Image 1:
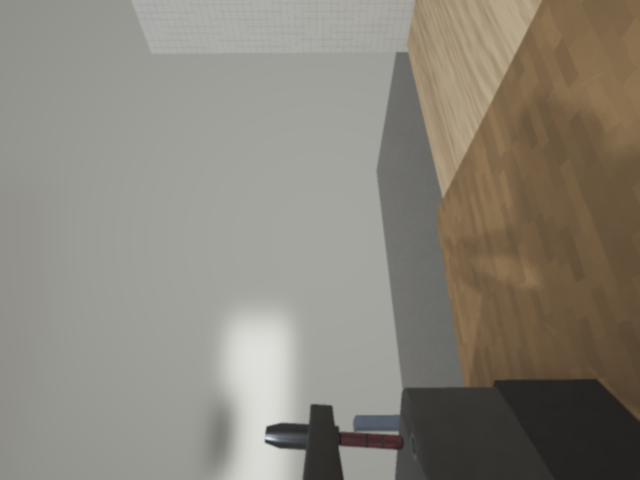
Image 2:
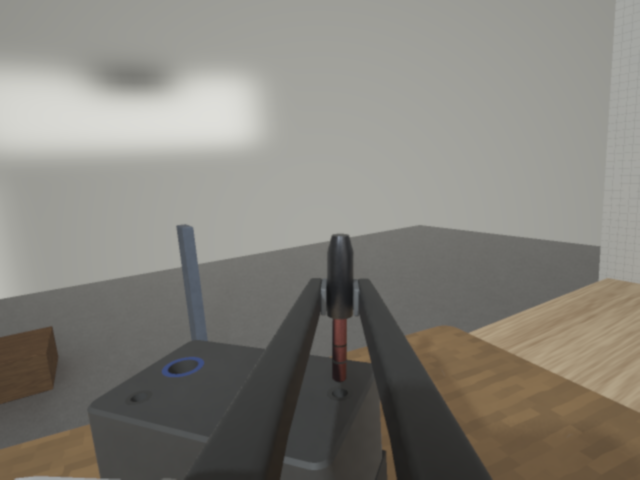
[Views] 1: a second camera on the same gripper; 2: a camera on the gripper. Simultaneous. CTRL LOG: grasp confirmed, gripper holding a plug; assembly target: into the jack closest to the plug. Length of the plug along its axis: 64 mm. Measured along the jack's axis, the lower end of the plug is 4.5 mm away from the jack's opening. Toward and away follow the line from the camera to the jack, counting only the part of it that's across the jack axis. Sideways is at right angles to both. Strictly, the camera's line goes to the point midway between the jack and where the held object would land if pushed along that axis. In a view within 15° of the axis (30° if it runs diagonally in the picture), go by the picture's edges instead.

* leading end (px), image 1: [402, 442]
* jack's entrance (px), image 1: [413, 446]
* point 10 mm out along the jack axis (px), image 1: [391, 446]
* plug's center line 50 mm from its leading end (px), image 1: [295, 436]
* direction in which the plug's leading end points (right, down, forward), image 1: [1.00, 0.06, 0.00]
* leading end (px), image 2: [339, 379]
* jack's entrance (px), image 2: [339, 393]
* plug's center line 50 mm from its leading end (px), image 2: [340, 268]
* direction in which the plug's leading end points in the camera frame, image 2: [0.00, 0.98, 0.18]
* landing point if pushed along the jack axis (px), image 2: [339, 389]
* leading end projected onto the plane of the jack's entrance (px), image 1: [412, 442]
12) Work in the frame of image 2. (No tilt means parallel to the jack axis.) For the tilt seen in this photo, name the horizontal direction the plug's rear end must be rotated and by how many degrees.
Left, 4°
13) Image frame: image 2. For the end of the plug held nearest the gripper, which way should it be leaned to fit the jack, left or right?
left
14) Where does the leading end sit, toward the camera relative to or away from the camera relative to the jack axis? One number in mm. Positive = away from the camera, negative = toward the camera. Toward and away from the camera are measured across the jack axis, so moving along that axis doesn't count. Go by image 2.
3.2
